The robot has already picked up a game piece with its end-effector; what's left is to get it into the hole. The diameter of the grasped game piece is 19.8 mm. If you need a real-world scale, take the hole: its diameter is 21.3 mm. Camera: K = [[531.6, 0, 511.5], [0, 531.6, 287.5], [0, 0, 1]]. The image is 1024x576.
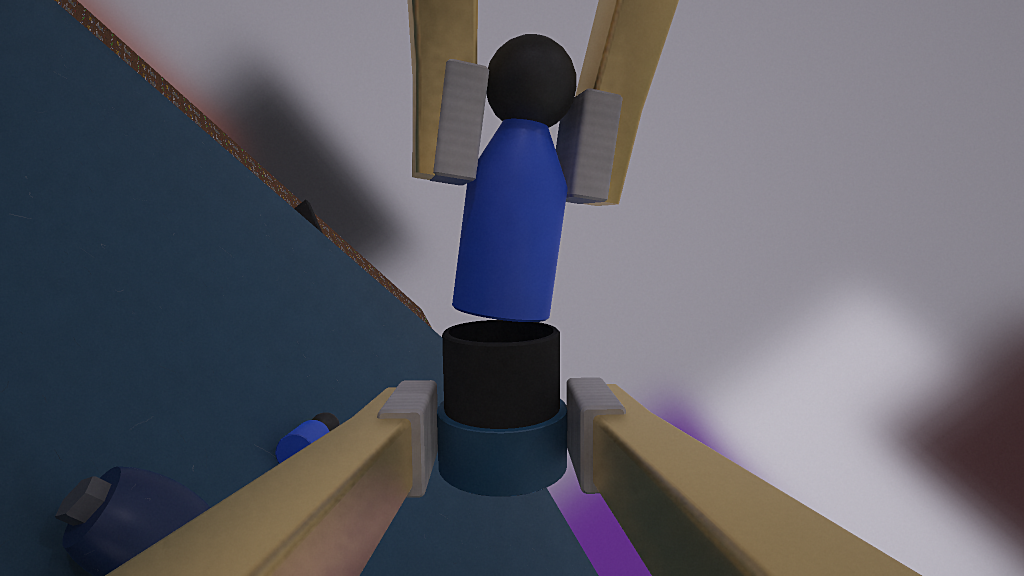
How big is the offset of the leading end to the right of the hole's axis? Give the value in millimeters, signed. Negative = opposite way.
-0.1

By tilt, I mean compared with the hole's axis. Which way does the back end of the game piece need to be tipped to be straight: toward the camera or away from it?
The back end needs to be tipped toward the camera.

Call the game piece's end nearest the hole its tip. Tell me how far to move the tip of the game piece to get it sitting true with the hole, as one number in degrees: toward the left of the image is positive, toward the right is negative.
-8.2°

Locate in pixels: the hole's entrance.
(501, 330)

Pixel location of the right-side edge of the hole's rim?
(553, 329)

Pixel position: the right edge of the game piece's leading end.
(546, 318)

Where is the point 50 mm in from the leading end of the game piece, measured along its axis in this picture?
(534, 57)

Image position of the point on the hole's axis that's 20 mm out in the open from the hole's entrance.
(499, 231)

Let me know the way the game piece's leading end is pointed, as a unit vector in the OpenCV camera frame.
[-0.13, 0.99, 0.09]

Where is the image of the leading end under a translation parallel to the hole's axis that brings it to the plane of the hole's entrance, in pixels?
(500, 330)

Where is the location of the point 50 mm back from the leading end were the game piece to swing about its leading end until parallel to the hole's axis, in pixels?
(497, 52)

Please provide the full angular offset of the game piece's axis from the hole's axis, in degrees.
8.4°
